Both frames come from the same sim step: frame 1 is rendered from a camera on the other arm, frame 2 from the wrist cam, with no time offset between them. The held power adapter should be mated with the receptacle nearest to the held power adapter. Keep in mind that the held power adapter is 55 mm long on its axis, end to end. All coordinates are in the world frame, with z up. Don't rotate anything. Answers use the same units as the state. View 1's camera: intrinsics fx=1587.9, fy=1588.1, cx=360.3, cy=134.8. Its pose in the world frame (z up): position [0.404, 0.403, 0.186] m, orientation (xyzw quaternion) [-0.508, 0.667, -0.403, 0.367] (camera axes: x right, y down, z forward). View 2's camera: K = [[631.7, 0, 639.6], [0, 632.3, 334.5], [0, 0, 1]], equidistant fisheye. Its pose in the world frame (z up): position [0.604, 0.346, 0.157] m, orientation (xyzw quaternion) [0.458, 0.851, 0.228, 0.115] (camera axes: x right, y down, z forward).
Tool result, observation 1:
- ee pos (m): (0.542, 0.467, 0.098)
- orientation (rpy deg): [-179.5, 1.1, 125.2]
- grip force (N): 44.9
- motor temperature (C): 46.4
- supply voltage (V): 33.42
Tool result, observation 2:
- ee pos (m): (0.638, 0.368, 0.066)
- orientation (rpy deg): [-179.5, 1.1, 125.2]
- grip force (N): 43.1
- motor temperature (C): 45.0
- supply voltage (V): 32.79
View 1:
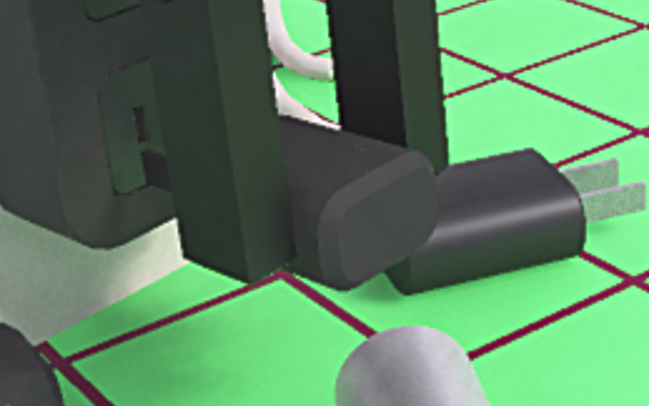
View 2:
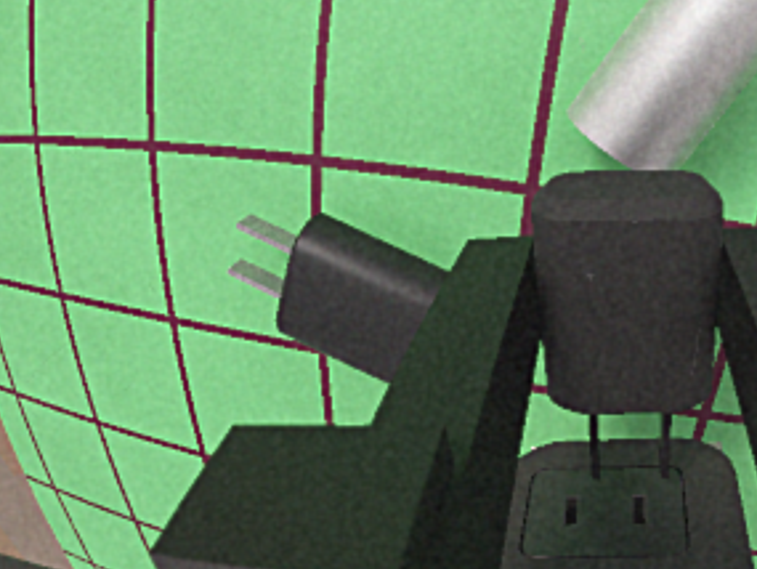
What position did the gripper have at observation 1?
(0.542, 0.467, 0.098)
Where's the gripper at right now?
(0.638, 0.368, 0.066)
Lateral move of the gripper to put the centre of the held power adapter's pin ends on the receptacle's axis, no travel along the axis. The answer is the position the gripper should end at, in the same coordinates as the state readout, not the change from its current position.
(0.641, 0.364, 0.071)
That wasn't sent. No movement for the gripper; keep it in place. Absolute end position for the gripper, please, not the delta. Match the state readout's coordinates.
(0.638, 0.368, 0.066)
